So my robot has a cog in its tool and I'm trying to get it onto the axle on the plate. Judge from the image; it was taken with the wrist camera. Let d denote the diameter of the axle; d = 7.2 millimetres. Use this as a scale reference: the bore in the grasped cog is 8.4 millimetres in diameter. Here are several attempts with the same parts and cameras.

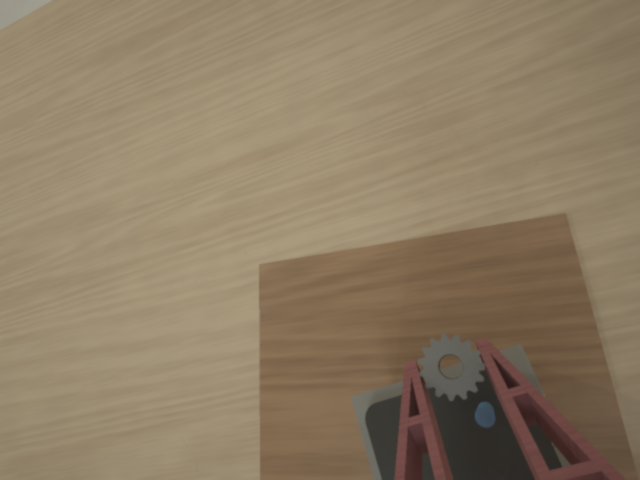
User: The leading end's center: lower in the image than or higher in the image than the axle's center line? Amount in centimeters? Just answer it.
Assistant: 1.80 cm higher

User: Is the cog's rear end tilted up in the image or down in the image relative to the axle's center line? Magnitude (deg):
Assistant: 2 deg down
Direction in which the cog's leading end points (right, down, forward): [0.30, 0.27, 0.91]

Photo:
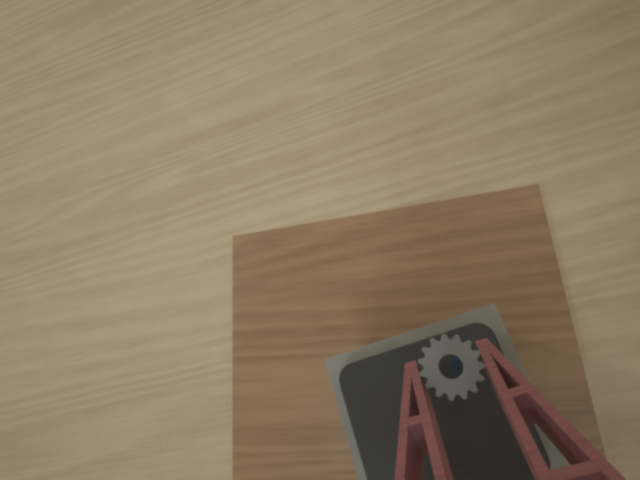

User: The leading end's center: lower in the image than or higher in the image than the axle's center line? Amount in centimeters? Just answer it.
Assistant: 0.02 cm lower

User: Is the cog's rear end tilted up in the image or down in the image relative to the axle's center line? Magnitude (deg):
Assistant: 0 deg
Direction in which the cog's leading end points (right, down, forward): [0.29, 0.28, 0.91]

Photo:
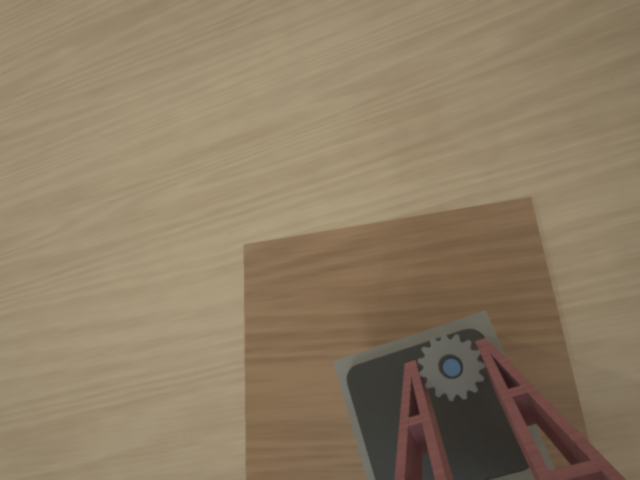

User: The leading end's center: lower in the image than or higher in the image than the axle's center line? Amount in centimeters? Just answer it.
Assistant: 0.03 cm higher

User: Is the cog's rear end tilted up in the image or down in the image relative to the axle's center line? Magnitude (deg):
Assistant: 0 deg
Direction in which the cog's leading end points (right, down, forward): [0.30, 0.28, 0.91]

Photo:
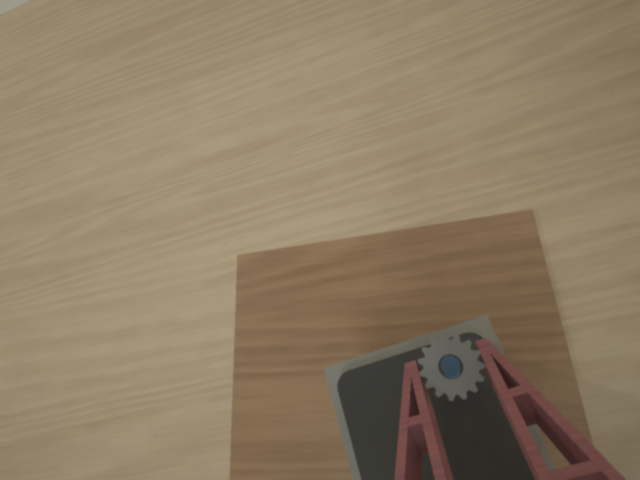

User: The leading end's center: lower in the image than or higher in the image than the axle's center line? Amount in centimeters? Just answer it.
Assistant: 0.14 cm lower

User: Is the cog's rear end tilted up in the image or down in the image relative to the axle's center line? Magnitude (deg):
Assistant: 5 deg down
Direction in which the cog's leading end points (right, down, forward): [0.30, 0.27, 0.91]

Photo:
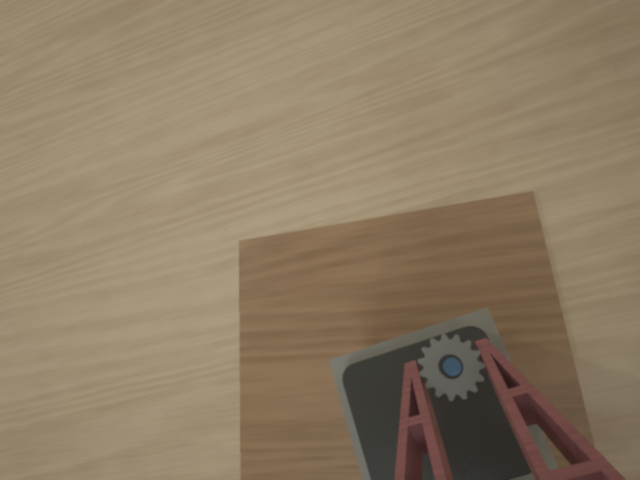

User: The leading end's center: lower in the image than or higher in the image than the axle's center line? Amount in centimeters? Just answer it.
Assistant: 0.00 cm

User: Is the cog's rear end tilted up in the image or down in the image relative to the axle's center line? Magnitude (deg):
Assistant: 0 deg
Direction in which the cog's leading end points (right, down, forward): [0.30, 0.27, 0.91]

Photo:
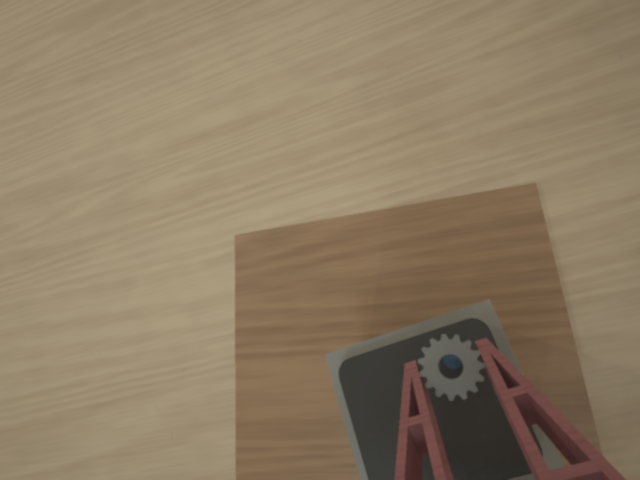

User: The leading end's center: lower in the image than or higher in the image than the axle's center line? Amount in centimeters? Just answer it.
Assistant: 0.28 cm lower

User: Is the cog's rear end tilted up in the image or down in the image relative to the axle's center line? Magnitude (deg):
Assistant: 0 deg
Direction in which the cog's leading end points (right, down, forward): [0.30, 0.27, 0.91]

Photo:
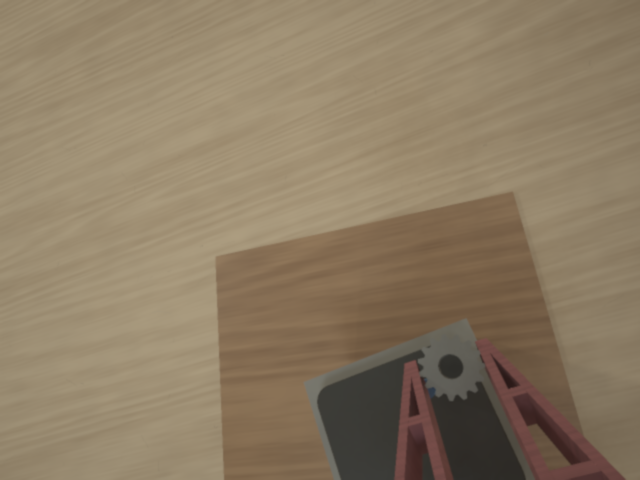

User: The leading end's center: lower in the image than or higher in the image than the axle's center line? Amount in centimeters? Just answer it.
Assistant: 0.84 cm higher

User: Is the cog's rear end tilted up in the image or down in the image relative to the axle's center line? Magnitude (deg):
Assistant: 0 deg
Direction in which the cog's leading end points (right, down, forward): [0.30, 0.27, 0.91]

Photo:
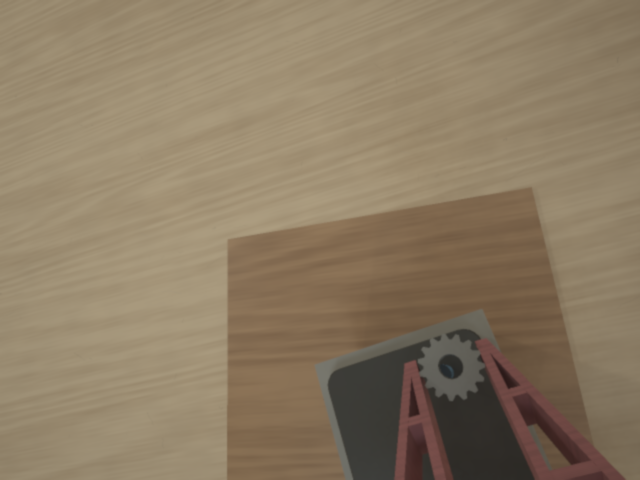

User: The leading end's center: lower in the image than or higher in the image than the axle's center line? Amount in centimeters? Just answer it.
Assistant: 0.28 cm higher

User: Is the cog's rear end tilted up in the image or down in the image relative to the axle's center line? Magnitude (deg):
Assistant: 0 deg
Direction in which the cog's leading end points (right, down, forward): [0.30, 0.27, 0.91]
